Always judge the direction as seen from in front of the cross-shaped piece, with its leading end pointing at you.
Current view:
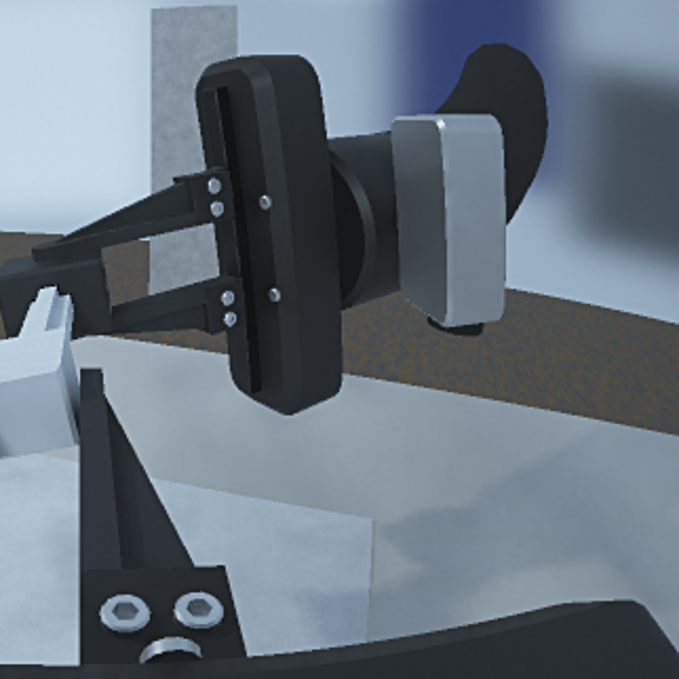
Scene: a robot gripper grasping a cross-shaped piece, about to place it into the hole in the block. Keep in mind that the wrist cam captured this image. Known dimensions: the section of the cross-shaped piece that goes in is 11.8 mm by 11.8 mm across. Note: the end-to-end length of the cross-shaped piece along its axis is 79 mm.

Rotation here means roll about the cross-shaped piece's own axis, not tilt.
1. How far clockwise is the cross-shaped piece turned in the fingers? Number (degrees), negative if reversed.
12
